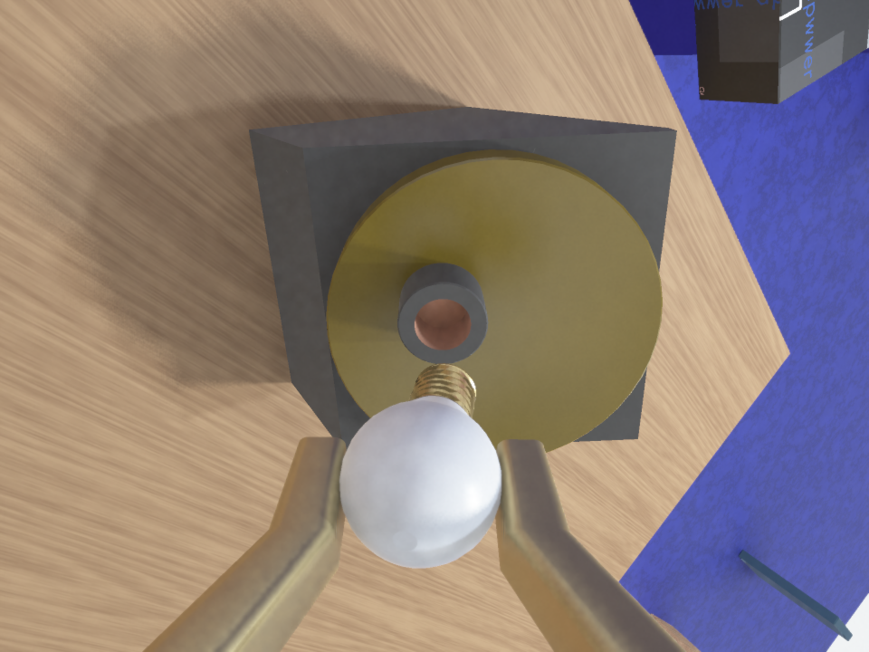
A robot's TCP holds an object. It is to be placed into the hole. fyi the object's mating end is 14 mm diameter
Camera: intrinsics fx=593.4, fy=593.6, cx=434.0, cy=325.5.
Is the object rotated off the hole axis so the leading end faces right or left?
Right

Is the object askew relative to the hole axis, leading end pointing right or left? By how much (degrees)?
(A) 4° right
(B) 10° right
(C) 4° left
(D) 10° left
B
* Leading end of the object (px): (445, 389)
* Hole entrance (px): (442, 325)
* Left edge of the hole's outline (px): (414, 326)
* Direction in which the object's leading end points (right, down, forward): [0.16, -0.43, 0.89]
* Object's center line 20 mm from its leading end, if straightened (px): (448, 444)
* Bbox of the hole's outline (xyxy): [414, 299, 470, 350]
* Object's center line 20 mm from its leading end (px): (431, 443)

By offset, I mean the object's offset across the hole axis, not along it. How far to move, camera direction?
2.5 mm toward the camera.
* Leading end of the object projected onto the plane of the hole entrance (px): (442, 333)
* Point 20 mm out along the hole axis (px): (444, 362)
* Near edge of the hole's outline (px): (441, 299)
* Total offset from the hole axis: 2.5 mm
